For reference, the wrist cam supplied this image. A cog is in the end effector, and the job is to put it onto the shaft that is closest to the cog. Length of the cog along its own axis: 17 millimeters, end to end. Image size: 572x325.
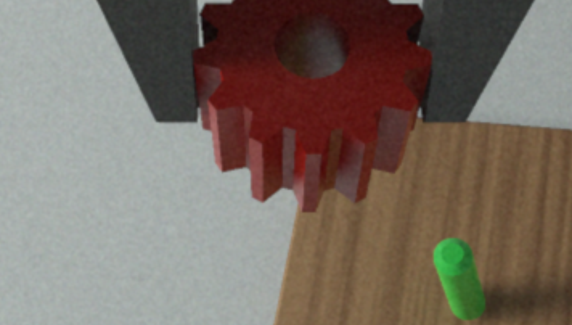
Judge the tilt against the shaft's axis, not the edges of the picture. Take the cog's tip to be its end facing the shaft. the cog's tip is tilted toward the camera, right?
no
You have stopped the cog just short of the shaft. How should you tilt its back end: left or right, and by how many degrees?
Left, 13°
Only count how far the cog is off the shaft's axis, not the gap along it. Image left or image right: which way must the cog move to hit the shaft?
Image right
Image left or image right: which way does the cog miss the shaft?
Image left
